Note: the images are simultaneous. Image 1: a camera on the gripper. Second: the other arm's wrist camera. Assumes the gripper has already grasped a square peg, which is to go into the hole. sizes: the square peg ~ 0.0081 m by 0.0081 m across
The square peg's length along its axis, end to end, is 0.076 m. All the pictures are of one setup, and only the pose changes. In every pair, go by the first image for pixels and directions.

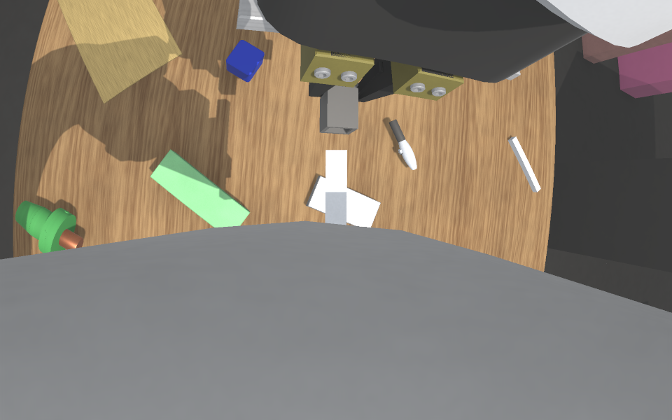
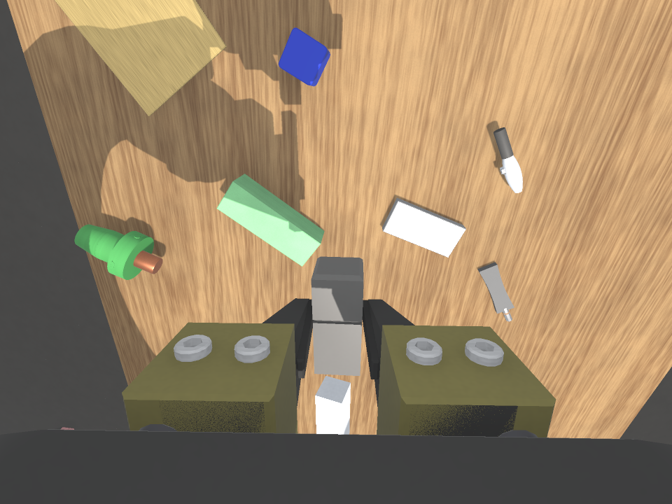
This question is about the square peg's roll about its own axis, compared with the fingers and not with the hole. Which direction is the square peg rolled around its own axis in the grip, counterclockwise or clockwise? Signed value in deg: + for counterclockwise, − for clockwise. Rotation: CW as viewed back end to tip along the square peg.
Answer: 0
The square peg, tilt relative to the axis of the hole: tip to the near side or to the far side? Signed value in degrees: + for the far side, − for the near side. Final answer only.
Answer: 0
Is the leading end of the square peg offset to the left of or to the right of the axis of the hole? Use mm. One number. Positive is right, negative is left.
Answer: -0.6
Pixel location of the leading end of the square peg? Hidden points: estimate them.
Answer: x=336, y=151
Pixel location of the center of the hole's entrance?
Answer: x=338, y=130
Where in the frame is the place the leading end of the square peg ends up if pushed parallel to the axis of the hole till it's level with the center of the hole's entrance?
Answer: x=336, y=129
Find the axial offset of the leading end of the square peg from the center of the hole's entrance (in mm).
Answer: 9.0

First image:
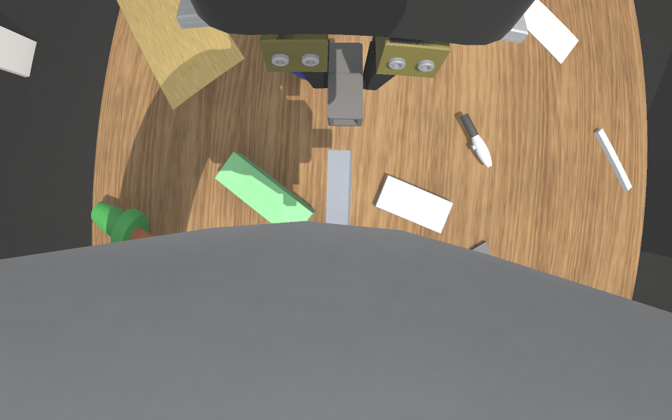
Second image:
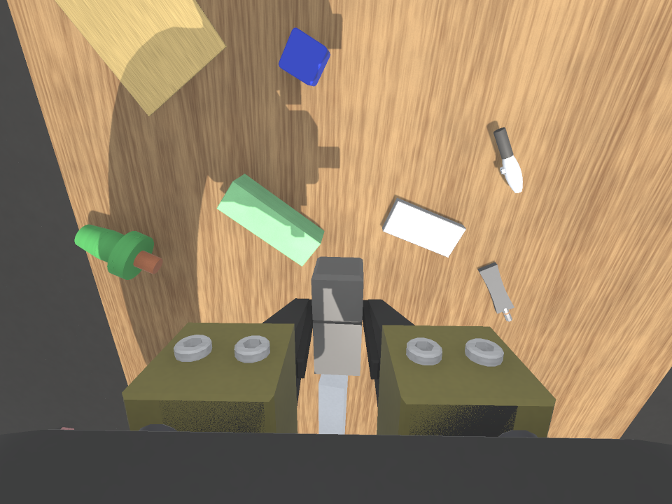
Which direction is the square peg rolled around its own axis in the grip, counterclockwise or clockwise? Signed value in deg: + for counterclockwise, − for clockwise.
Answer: +7
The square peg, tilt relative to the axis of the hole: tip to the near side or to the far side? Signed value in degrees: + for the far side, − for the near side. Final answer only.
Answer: -5
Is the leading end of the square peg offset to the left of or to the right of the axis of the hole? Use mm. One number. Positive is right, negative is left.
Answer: -1.6
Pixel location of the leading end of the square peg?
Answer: x=340, y=150
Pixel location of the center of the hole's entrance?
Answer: x=345, y=122
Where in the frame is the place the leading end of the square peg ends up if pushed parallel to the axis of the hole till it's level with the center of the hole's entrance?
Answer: x=340, y=124
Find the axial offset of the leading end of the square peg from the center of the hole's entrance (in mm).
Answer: 10.1

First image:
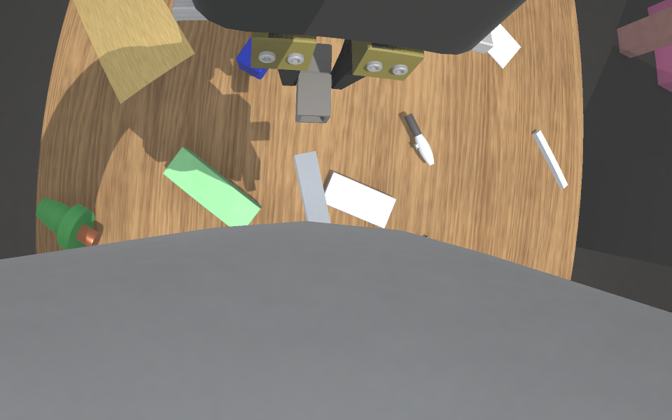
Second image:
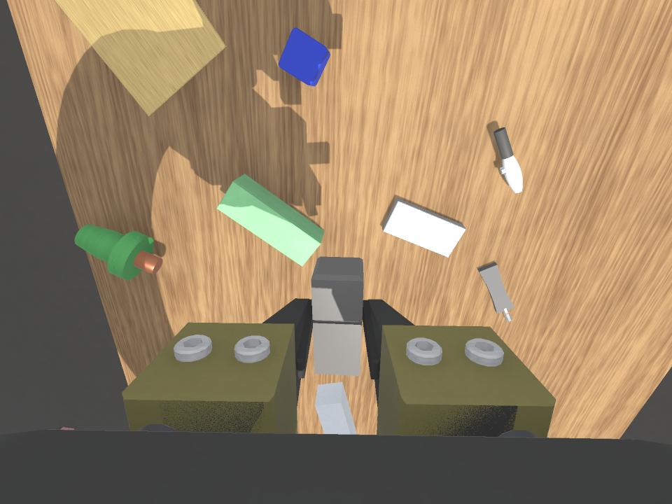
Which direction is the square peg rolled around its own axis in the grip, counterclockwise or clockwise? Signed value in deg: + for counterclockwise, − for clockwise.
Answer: -11
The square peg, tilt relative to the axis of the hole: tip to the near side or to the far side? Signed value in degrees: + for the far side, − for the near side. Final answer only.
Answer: -2
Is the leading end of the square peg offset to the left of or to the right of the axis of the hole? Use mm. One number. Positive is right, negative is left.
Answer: -2.9
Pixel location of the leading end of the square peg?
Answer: x=304, y=154
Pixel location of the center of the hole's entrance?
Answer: x=312, y=119
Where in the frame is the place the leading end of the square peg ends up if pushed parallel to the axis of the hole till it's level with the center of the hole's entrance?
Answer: x=305, y=119
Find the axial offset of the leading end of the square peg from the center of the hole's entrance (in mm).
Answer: 14.0

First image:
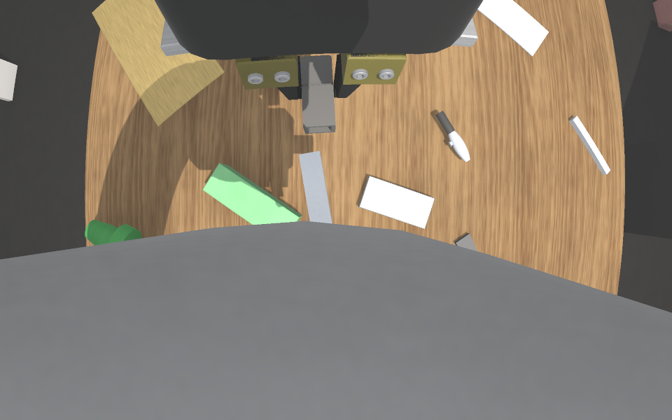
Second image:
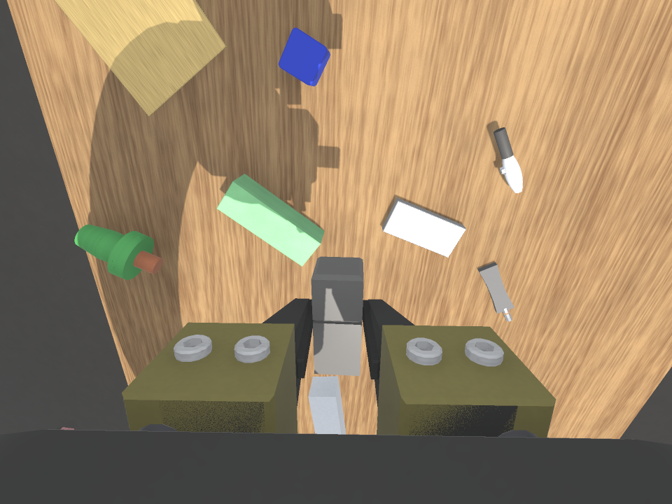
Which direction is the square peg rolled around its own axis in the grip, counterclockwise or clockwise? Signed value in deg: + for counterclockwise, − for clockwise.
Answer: 0
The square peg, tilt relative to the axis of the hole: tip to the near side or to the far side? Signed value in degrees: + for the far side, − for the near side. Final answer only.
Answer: +2
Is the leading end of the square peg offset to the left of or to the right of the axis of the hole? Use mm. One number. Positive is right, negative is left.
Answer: -4.4
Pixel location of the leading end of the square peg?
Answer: x=310, y=154
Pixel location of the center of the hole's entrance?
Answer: x=319, y=129
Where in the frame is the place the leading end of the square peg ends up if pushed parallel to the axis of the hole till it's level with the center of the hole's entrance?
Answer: x=308, y=129
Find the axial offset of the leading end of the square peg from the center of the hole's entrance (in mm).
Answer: 10.0
